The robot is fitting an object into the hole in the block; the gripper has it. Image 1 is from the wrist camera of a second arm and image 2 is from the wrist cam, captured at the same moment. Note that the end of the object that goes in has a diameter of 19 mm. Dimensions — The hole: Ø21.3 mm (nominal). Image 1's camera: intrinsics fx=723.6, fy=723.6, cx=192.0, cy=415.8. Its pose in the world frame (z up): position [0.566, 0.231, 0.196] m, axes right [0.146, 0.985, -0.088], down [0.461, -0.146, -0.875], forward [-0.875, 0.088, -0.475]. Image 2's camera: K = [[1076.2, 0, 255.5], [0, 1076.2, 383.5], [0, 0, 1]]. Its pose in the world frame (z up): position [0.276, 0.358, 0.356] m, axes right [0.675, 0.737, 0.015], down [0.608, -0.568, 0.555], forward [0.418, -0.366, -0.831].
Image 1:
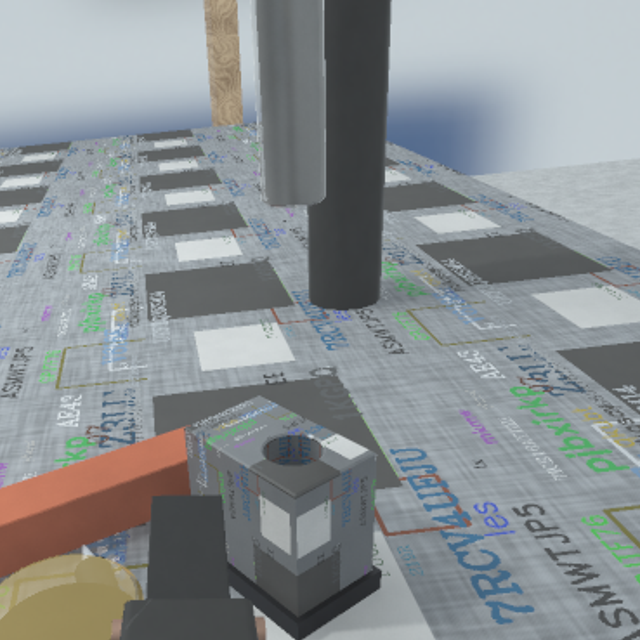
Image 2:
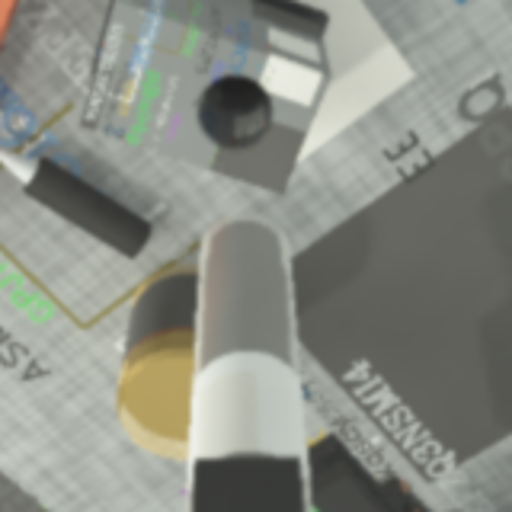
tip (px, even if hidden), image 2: (245, 250)
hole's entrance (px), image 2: (235, 113)
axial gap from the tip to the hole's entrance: 86.2 mm
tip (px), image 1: (293, 200)
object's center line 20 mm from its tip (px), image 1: (291, 128)
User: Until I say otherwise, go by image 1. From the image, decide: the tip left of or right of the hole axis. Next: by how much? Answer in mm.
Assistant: 2.0 mm right
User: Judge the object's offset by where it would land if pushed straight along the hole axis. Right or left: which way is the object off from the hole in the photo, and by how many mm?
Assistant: Right, 2.0 mm
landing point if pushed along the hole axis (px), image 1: (298, 449)
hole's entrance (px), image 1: (293, 448)
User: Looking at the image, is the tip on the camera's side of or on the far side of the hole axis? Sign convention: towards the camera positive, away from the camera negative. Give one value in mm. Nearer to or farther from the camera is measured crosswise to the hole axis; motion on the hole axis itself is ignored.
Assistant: +0.7
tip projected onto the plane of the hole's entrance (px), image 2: (243, 112)
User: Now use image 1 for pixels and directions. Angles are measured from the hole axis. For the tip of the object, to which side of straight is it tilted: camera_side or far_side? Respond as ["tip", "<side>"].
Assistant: ["tip", "far_side"]
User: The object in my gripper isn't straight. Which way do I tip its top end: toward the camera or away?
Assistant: Away from the camera.
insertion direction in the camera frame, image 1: [0.09, 0.88, 0.48]
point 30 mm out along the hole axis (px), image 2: (235, 153)
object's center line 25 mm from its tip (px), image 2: (246, 311)
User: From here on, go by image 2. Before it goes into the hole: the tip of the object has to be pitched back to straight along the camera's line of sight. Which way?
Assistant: Away from the lens
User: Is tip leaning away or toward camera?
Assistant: toward
